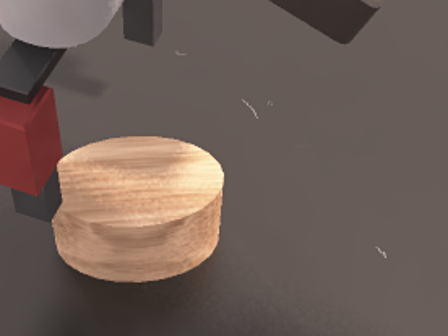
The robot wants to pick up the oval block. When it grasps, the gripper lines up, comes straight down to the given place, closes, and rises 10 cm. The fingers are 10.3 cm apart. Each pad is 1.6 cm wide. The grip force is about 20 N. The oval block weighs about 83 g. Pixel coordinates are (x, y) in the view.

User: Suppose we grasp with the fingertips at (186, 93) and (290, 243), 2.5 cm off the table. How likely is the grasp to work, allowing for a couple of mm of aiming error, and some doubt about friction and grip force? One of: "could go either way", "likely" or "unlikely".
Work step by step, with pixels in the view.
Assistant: Way in: clear.
Between the pads: nothing. They close 0.8 cm to the side of it.
Answer: unlikely
